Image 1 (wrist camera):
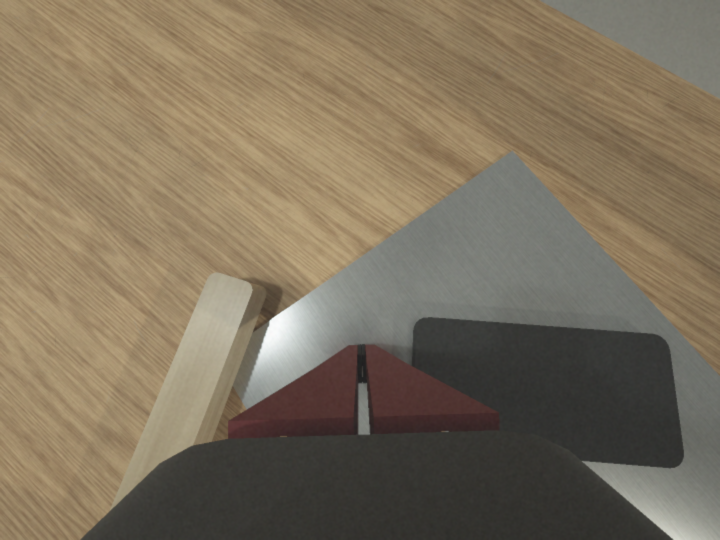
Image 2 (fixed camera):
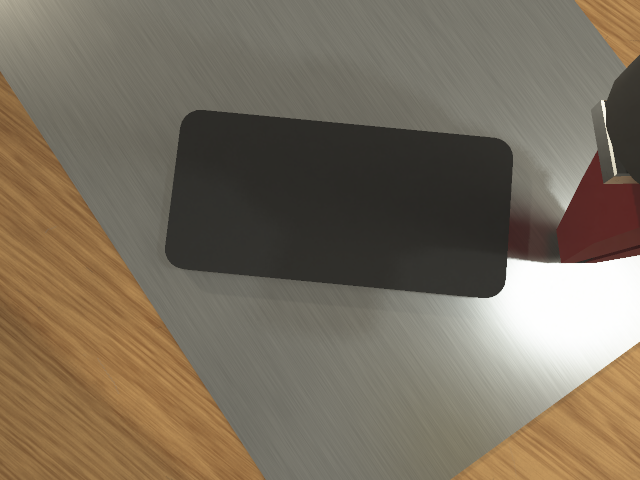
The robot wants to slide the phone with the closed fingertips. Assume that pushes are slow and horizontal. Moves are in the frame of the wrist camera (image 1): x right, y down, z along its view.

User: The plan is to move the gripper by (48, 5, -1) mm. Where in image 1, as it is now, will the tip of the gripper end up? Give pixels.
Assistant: (439, 365)

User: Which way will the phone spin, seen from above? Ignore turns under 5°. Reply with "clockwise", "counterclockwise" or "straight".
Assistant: straight
